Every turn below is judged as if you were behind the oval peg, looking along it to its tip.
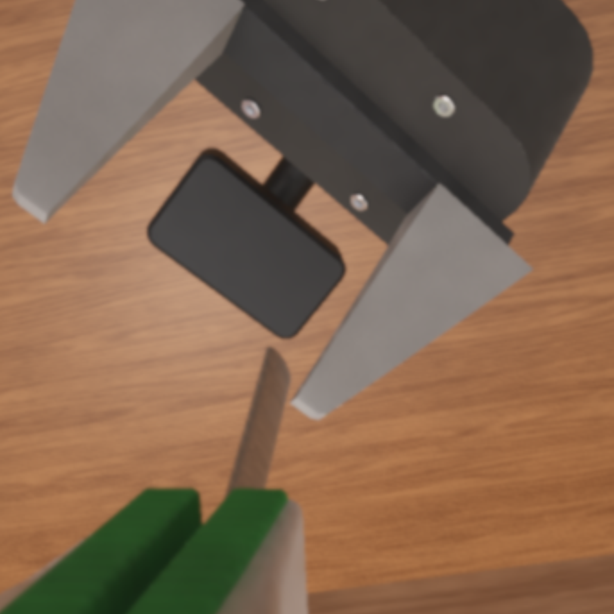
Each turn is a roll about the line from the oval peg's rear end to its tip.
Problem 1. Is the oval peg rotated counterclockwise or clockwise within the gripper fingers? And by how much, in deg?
Counterclockwise, 15.4°
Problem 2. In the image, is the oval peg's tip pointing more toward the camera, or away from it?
Away
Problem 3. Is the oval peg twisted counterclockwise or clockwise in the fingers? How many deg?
Counterclockwise, 15.4°
